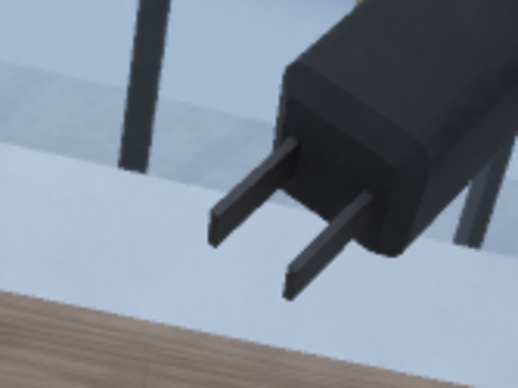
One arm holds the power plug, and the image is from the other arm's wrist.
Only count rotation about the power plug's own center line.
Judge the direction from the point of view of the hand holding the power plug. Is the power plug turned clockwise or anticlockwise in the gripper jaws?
anticlockwise

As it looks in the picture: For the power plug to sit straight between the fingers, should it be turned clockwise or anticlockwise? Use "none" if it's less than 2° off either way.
anticlockwise

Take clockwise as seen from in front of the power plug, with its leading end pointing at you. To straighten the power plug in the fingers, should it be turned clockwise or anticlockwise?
anticlockwise

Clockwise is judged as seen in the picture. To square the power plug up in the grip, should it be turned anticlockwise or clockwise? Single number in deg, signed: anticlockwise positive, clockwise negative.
+16
